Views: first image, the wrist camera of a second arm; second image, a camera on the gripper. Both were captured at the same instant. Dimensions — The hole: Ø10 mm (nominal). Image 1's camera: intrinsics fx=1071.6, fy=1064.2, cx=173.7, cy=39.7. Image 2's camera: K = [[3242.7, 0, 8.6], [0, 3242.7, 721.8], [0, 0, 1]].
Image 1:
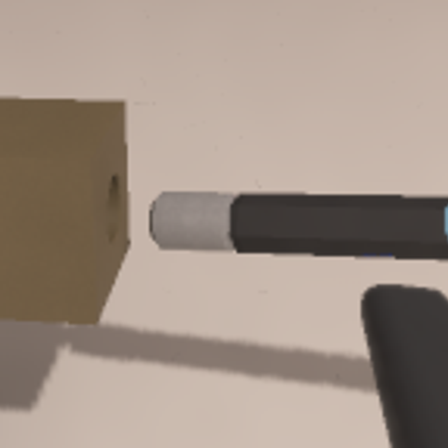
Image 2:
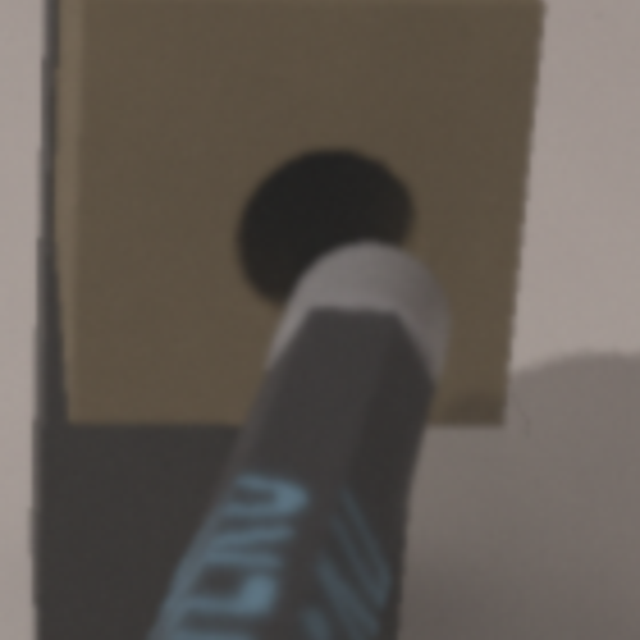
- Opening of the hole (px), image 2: [329, 238]
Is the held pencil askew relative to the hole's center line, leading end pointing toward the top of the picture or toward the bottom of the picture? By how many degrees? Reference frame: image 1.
Down, 1°
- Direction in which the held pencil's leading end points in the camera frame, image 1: [-0.93, 0.04, 0.36]
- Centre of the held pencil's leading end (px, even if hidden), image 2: [371, 319]
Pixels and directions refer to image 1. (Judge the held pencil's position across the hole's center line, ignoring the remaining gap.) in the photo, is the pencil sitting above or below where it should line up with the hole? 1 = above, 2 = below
2
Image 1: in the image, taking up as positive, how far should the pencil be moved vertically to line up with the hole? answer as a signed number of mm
+1 mm
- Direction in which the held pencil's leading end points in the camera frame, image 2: [0.19, -0.36, 0.91]
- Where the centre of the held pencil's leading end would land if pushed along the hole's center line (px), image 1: [117, 218]
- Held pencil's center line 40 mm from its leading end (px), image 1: [433, 227]
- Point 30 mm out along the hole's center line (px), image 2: [394, 457]
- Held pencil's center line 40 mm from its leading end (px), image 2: [292, 550]
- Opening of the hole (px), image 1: [114, 209]
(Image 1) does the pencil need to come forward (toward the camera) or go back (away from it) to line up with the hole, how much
forward, 3 mm
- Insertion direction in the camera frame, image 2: [-0.01, -0.47, 0.88]
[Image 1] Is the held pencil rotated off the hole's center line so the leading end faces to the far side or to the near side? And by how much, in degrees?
Far side, 13°
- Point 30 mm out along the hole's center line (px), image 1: [321, 217]
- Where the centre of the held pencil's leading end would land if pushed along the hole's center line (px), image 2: [359, 280]
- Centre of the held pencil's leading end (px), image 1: [157, 220]
